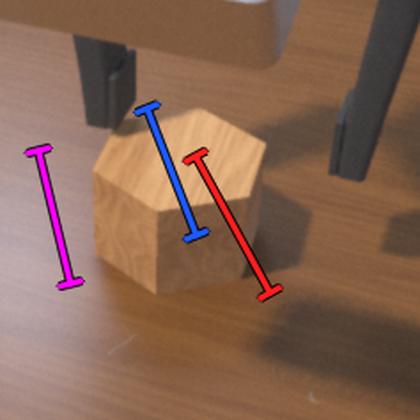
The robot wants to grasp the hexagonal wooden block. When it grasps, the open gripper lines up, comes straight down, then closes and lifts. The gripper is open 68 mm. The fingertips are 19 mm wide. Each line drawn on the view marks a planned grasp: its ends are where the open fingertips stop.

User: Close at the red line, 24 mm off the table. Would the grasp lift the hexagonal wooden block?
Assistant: No
